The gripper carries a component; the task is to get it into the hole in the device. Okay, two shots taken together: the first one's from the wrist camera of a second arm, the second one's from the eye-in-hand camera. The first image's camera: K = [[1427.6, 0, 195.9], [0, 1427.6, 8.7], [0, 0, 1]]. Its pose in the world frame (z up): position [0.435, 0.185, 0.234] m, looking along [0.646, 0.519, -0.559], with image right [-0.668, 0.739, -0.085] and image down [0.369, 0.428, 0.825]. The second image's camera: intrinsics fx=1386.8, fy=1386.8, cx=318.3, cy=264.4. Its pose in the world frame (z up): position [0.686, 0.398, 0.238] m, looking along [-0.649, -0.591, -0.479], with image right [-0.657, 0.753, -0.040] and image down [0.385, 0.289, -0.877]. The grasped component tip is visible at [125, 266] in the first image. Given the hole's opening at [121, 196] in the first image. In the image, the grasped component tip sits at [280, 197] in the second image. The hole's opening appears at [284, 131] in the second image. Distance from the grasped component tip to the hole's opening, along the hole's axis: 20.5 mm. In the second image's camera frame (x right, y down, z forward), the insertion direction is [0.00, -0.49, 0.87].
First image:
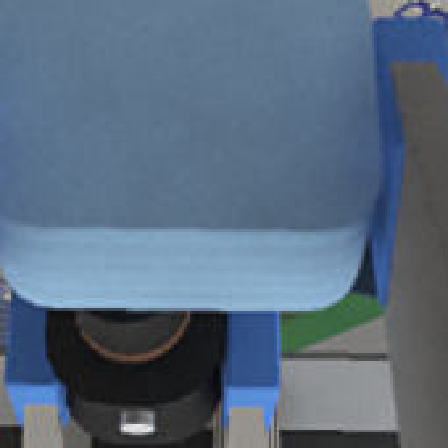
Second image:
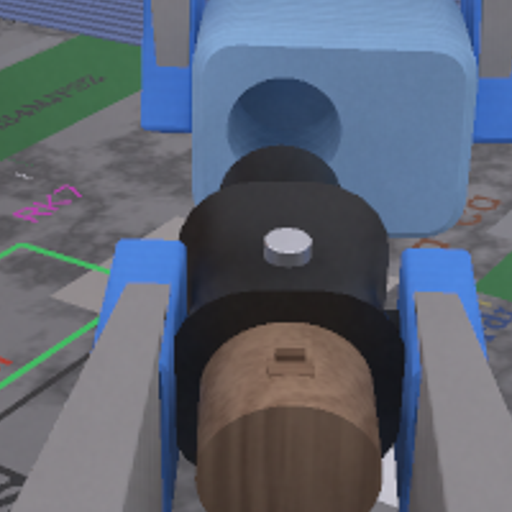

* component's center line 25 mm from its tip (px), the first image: [137, 326]
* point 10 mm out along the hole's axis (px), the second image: [282, 161]
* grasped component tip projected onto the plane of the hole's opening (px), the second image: [283, 132]
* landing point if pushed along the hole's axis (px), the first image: [120, 195]
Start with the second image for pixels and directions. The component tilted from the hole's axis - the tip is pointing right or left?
left
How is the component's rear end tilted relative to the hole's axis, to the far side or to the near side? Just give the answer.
far side
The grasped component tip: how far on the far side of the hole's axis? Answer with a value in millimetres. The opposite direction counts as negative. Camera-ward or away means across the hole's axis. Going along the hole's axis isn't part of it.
0.1
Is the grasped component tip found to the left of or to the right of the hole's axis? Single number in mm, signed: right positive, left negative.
-0.1
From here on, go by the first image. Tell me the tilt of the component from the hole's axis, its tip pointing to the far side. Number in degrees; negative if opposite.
-3
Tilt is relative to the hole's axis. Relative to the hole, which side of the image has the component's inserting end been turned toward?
Left
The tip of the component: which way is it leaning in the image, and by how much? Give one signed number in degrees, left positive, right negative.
3°
